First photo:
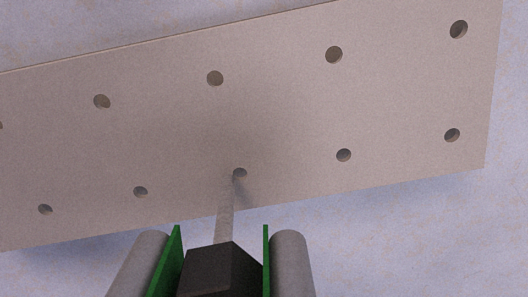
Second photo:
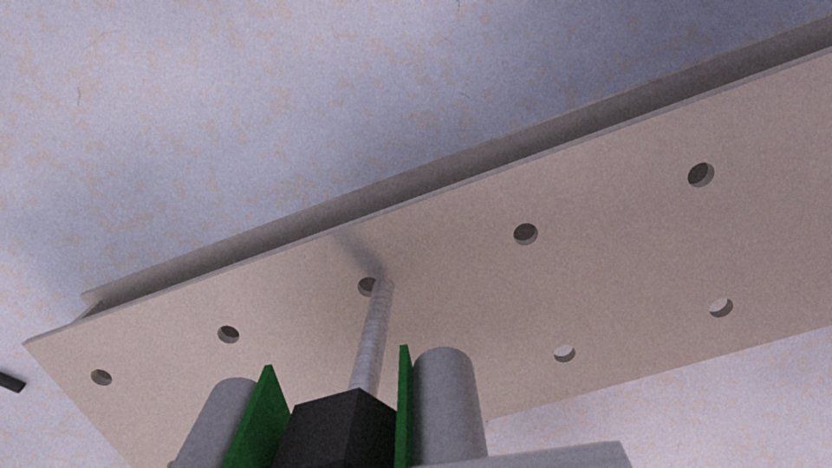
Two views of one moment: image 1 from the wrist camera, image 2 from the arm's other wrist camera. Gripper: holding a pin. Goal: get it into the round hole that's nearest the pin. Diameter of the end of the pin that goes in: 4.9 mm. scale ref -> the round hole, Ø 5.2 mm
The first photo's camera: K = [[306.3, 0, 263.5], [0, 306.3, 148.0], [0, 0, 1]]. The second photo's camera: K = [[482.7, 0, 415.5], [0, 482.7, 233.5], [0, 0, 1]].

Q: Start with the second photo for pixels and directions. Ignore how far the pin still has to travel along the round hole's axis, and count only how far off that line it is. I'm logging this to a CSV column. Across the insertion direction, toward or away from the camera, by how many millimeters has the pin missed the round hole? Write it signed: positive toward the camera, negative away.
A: 2
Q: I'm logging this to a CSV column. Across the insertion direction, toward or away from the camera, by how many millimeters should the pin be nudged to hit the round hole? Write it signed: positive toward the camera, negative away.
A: -2
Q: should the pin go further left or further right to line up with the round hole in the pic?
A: further left
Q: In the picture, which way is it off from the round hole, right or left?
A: right
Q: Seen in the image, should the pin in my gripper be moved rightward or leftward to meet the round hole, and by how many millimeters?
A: Leftward, 3 mm
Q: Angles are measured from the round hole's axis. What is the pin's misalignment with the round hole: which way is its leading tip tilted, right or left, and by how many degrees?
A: Right, 2 degrees
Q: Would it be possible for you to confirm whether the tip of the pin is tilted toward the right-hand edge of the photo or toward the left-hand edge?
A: It is tilted toward the right-hand edge.
